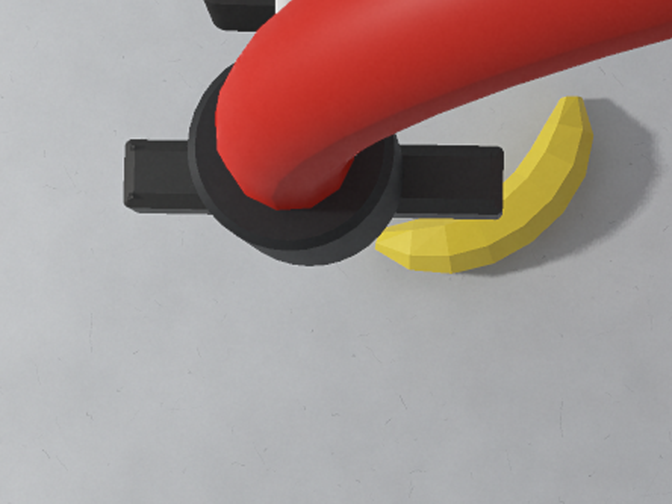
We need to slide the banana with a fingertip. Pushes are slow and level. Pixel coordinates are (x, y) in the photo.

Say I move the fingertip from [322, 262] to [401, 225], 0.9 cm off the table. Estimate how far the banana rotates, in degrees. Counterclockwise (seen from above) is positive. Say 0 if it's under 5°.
0
